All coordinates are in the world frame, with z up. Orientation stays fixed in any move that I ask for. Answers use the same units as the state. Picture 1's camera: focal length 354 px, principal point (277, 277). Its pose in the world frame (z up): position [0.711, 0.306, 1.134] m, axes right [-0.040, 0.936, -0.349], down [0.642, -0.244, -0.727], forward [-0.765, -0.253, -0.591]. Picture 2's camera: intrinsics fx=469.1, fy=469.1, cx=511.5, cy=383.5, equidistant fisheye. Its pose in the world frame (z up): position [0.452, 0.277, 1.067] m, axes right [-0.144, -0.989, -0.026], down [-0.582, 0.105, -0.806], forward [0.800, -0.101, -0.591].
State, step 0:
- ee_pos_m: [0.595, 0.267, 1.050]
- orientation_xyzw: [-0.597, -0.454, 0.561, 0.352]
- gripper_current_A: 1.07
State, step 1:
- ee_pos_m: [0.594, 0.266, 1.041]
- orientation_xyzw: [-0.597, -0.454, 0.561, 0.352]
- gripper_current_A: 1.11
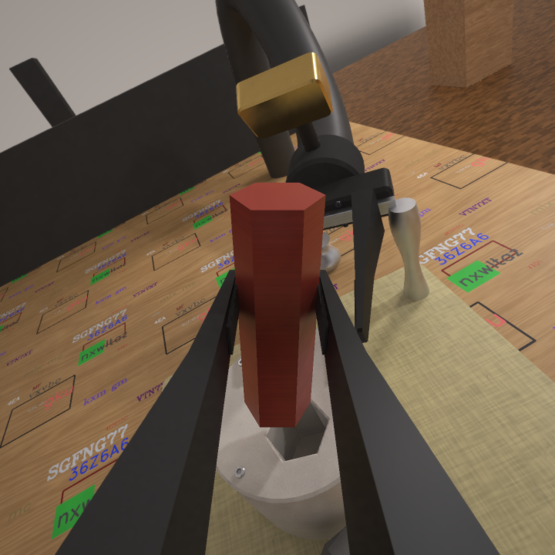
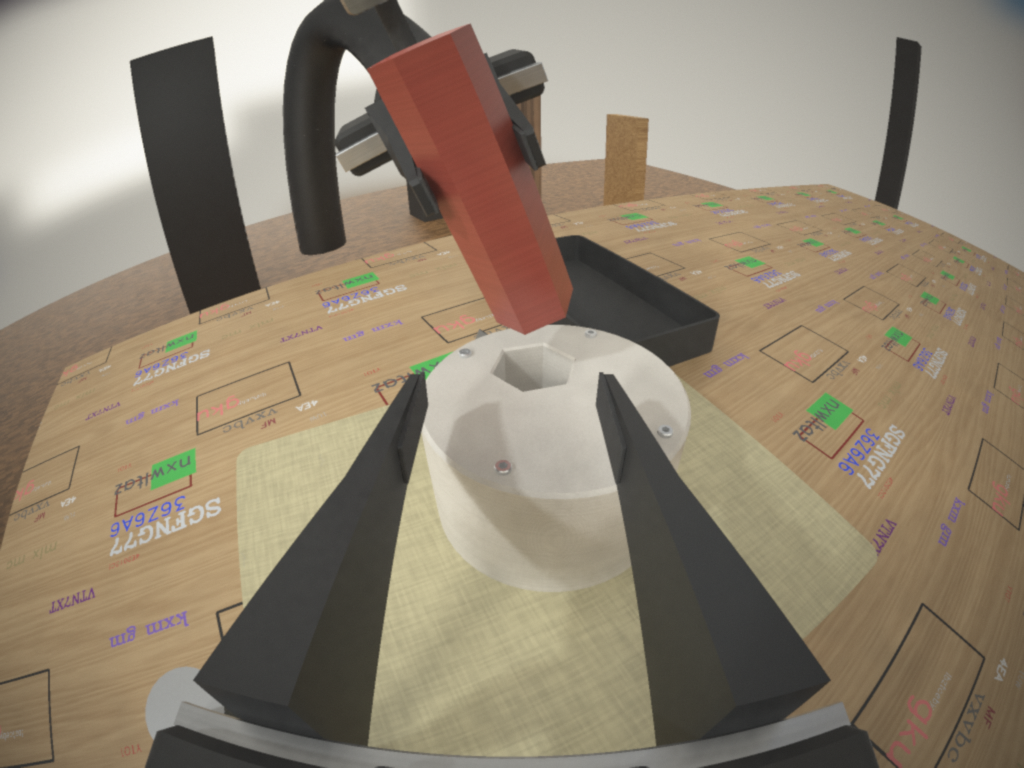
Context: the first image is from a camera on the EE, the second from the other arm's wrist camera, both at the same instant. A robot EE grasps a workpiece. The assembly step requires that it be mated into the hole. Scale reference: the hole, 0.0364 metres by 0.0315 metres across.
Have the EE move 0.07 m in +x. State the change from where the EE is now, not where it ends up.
[0.070, 0.000, 0.000]

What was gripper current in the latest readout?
1.11 A

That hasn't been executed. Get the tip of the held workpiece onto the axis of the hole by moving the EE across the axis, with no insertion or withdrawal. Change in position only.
[-0.001, 0.001, 0.000]
